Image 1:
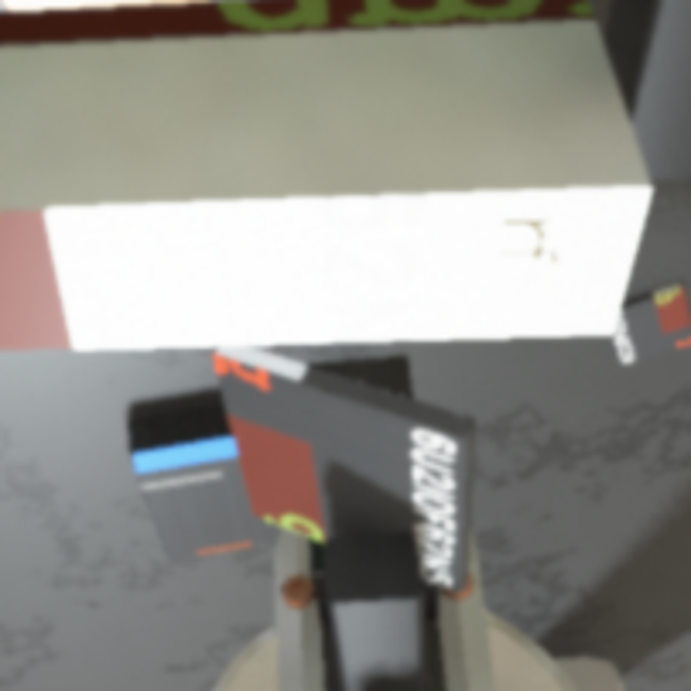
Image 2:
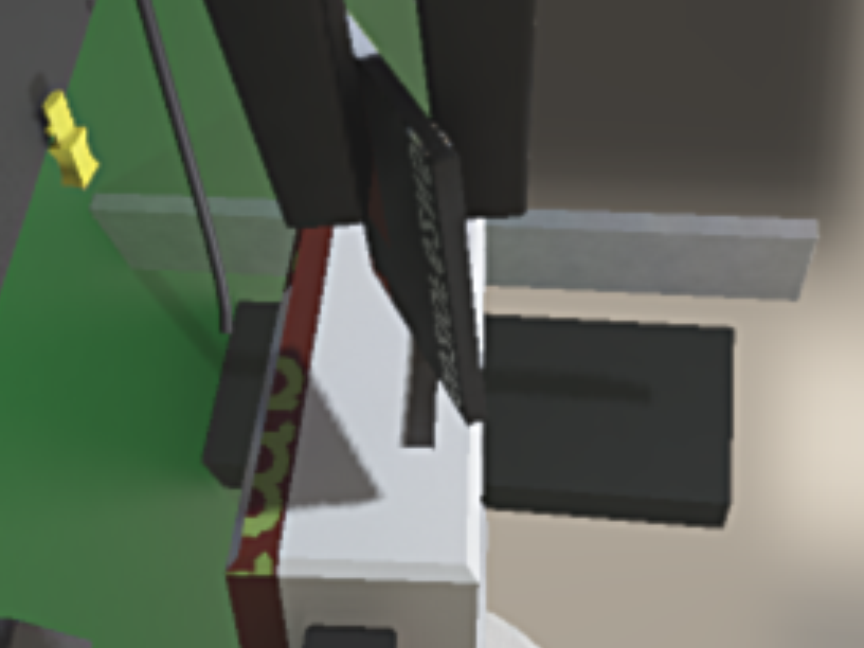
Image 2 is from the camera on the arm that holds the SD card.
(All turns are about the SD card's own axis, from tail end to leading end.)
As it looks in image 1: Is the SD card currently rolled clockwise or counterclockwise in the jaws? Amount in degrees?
clockwise, 26 deg
